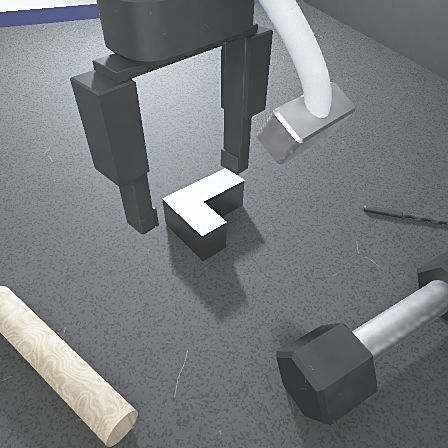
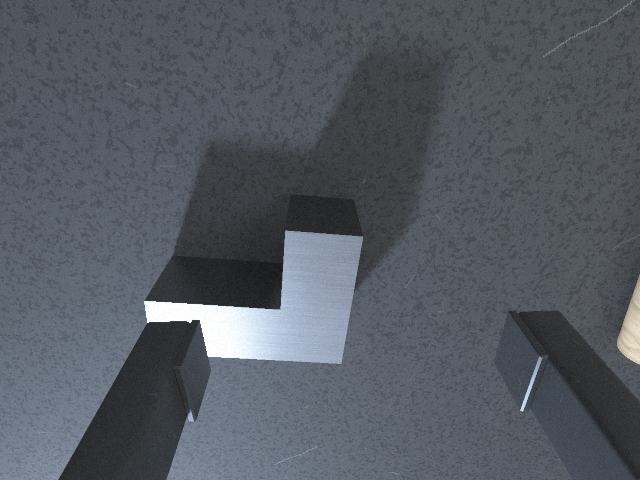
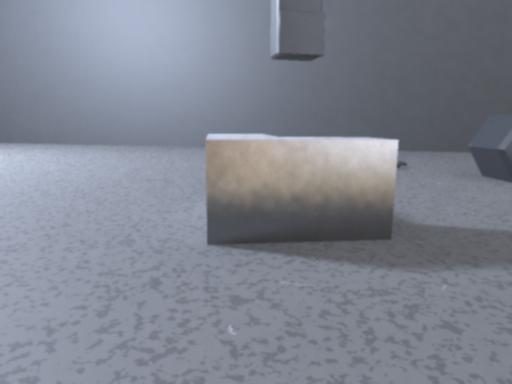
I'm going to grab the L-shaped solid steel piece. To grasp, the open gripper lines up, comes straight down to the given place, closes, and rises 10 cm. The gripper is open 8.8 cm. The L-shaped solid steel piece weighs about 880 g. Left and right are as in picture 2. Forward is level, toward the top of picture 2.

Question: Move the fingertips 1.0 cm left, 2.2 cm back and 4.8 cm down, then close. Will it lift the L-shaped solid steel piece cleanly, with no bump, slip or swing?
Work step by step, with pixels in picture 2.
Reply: Open fingertips: (217, 305) and (418, 299)
Their height above the table: 2.2 cm
Way in: a finger hits the L-shaped solid steel piece at (178, 340).
Answer: No
